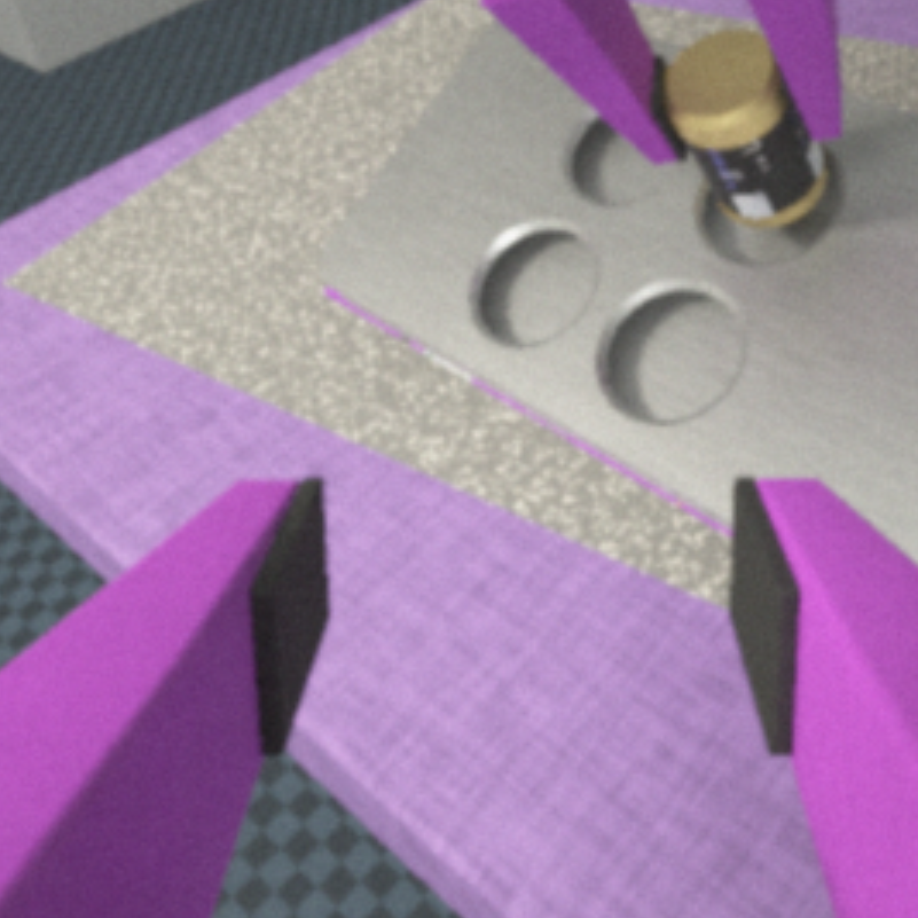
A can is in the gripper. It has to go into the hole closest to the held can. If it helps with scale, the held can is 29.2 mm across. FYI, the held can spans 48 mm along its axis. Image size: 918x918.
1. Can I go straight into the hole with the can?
Yes. It's lined up and straight, so guide it straight in.
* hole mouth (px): (768, 198)
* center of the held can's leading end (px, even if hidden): (772, 184)
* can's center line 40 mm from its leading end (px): (729, 94)
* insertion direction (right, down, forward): [0.42, 0.49, 0.76]
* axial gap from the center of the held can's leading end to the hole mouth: 3.3 mm
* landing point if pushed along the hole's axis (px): (775, 190)
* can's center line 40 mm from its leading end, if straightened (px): (729, 94)
